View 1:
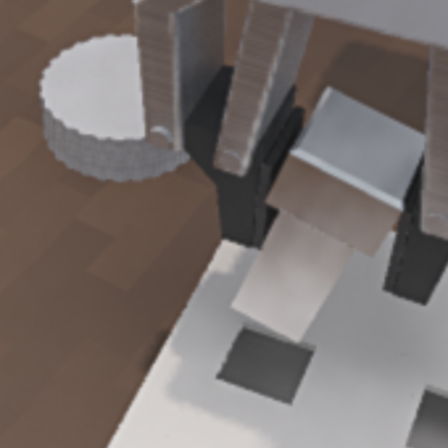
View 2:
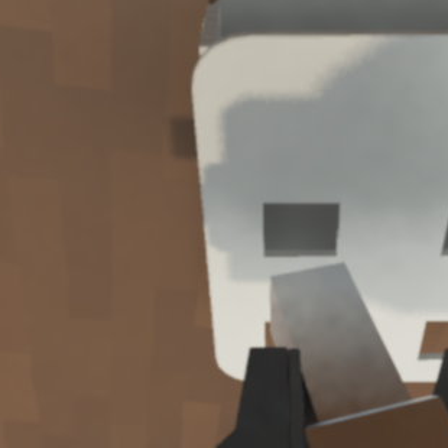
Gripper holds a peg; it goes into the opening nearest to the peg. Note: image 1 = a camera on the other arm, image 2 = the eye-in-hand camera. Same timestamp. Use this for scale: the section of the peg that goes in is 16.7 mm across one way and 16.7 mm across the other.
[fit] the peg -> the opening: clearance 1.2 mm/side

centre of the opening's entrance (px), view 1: [266, 362]
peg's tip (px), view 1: [276, 300]
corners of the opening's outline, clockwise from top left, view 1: [243, 321], [317, 346], [291, 405], [214, 378]
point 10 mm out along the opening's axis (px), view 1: [269, 335]
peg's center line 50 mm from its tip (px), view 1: [363, 145]
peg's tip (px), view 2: [306, 295]
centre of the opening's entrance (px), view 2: [301, 230]
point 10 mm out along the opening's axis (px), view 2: [303, 262]
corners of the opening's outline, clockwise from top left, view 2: [262, 203], [341, 202], [336, 256], [263, 257]
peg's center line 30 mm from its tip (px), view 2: [355, 421]
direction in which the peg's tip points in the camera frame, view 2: [-0.24, -0.49, 0.84]
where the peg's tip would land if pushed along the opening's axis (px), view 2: [301, 226]
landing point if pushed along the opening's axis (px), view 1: [268, 357]
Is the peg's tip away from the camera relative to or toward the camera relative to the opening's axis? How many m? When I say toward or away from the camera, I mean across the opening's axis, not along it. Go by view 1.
away, 0.0015 m
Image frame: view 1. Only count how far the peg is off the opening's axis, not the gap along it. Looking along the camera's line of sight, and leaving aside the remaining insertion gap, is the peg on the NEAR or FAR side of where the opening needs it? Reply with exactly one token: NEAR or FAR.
FAR
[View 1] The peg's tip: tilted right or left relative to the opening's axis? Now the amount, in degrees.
left, 15 degrees
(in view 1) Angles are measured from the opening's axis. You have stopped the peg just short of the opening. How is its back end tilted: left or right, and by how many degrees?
Right, 15°
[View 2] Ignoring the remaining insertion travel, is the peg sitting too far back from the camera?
No.
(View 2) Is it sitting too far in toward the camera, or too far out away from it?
Too far in toward the camera
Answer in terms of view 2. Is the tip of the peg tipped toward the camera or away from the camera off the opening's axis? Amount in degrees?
away, 3 degrees
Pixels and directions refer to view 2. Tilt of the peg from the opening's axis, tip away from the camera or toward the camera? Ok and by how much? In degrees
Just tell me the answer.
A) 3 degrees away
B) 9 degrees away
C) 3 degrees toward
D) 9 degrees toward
A
